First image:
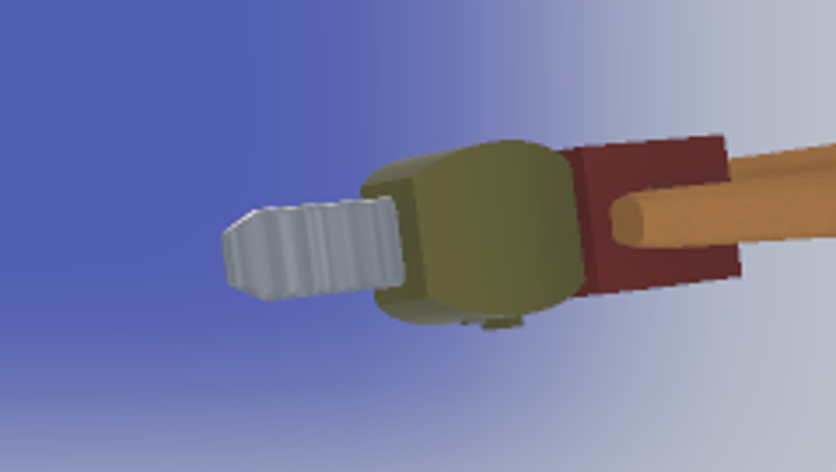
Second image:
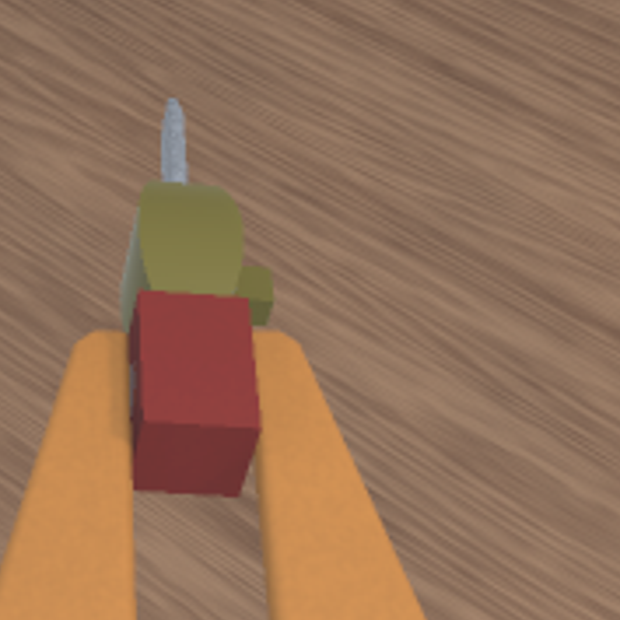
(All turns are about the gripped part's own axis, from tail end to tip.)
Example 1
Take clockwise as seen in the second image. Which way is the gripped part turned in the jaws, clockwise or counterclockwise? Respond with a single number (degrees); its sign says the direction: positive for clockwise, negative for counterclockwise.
7

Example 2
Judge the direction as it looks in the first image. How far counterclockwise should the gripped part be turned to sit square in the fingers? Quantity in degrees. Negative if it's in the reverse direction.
-7

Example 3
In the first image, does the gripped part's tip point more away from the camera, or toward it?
toward

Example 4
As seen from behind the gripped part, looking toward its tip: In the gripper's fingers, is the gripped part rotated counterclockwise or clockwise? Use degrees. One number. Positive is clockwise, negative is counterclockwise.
7

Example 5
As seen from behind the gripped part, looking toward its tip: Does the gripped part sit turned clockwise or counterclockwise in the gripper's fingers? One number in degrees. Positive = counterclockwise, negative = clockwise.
-7
